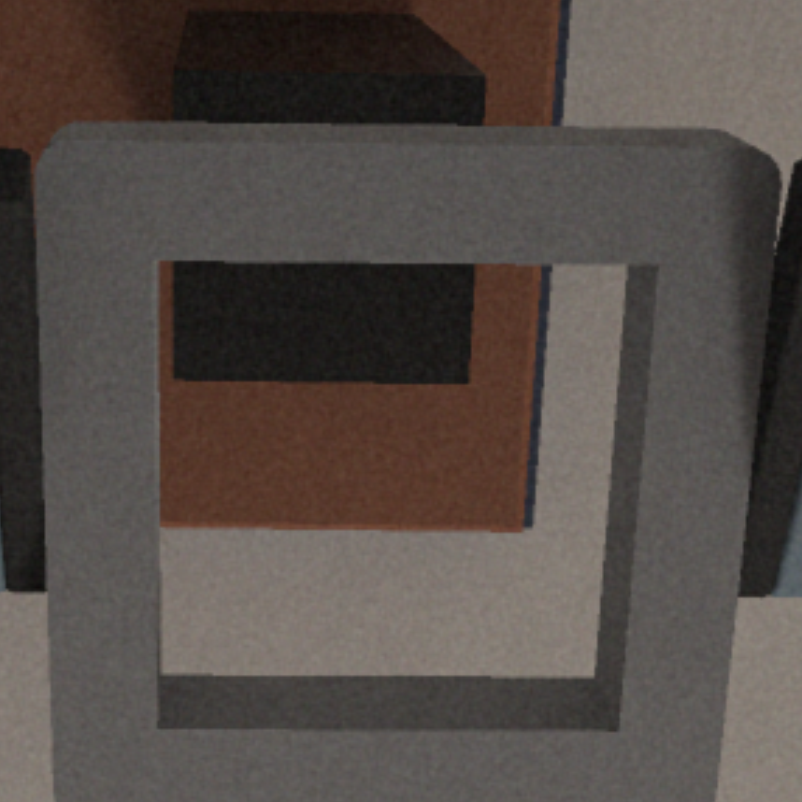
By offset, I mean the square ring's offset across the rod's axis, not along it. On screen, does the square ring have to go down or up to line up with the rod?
Up

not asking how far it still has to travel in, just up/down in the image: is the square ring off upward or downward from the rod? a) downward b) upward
a

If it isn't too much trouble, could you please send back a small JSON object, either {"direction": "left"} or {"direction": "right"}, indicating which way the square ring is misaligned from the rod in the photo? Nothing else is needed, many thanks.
{"direction": "right"}

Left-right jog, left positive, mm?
2 mm
